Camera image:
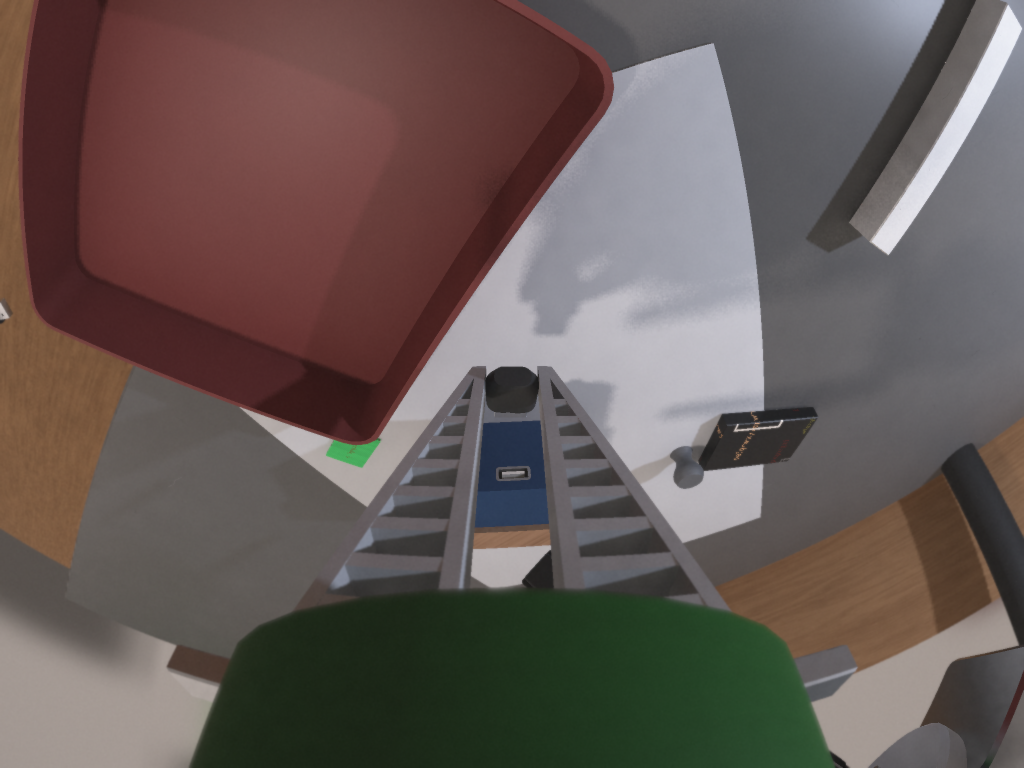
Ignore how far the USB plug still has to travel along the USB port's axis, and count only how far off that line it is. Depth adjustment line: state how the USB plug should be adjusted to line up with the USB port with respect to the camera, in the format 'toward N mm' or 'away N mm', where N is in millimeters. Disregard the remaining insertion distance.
toward 7.1 mm
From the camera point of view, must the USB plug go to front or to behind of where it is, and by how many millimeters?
To front, 7.1 mm
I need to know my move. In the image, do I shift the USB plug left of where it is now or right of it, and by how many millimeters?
Right of it, 1.2 mm
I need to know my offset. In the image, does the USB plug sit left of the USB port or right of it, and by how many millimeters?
Left of it, 1.2 mm
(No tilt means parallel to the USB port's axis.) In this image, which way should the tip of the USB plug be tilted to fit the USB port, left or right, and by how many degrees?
Right, 2 degrees
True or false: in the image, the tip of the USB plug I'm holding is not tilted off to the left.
False
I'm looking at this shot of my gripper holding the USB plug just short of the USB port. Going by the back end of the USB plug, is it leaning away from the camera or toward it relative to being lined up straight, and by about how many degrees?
Toward the camera, 19°
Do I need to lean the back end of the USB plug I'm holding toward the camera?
No.
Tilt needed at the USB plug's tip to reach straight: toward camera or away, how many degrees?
Toward, 19°
